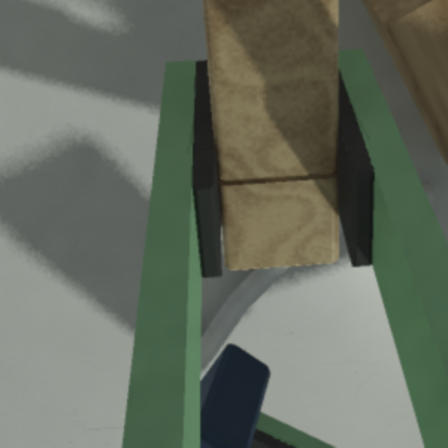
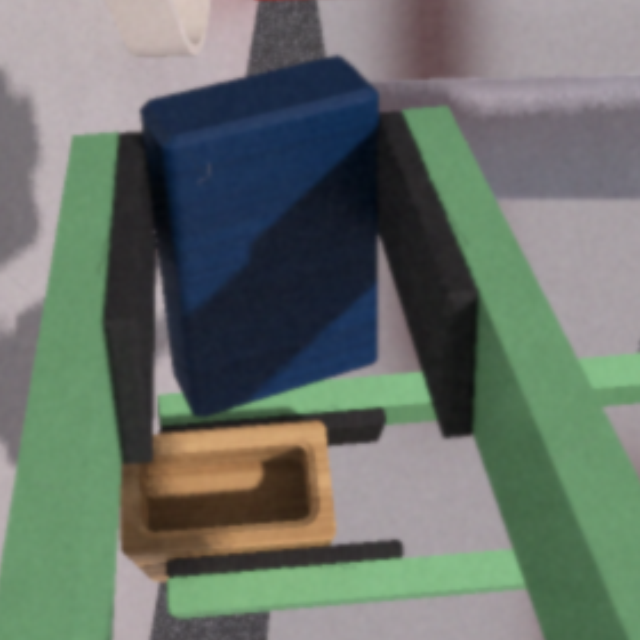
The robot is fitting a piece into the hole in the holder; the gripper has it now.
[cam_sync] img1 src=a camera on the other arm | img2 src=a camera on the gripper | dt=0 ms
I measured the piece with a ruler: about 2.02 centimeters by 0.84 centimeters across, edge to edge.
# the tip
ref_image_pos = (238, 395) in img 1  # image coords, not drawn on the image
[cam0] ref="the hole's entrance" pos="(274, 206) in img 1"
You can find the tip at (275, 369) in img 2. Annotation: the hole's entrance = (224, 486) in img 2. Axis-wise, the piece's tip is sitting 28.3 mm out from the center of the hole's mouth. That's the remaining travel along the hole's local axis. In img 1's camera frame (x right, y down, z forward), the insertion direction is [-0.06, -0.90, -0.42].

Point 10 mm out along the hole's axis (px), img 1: (276, 263)
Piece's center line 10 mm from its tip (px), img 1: (205, 437)
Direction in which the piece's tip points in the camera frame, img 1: [0.49, -0.80, -0.35]
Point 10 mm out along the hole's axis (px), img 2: (222, 472)
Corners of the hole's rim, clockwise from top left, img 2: (137, 455), (306, 441), (314, 518), (141, 532)
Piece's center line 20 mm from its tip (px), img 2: (265, 211)
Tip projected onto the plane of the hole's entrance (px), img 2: (272, 425)
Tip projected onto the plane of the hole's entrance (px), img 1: (225, 239)
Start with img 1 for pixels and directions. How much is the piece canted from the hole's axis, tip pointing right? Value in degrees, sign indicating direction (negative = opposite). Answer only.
33
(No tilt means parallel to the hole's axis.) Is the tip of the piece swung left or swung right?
It's swung right.
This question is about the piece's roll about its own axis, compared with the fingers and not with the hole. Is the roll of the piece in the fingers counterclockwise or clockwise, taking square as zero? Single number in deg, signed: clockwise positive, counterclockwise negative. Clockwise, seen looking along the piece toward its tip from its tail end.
-17
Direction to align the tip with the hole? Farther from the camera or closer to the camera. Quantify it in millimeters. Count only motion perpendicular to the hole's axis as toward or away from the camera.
7 mm farther
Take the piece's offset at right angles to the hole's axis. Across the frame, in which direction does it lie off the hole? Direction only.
left
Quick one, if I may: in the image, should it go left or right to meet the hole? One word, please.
right
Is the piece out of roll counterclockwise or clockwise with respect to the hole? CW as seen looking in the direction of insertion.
Counterclockwise
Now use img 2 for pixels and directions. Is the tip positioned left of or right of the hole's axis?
Right
